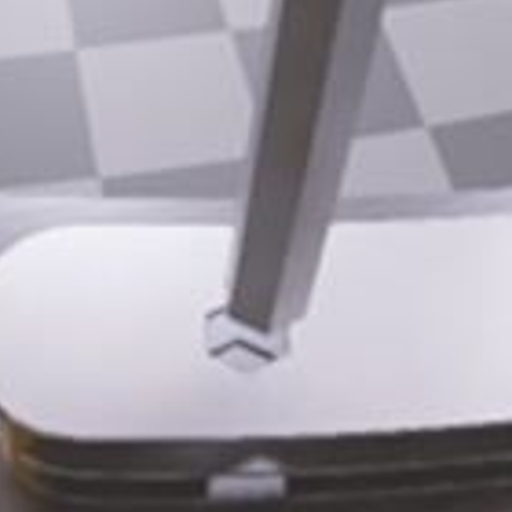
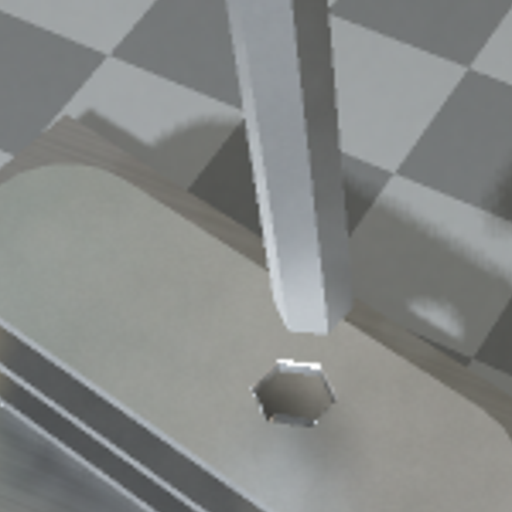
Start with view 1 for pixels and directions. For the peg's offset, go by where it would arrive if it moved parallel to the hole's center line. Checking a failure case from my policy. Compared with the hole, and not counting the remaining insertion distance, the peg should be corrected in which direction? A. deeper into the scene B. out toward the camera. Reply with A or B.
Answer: A
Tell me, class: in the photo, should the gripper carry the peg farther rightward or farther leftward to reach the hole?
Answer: It should carry it farther leftward.
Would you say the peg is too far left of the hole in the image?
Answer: No
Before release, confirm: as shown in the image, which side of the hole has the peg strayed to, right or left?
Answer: Right
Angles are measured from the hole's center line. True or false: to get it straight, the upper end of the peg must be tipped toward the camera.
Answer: True
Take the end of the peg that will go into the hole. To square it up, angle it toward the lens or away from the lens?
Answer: Away from the lens
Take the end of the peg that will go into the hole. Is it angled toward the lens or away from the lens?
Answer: Toward the lens
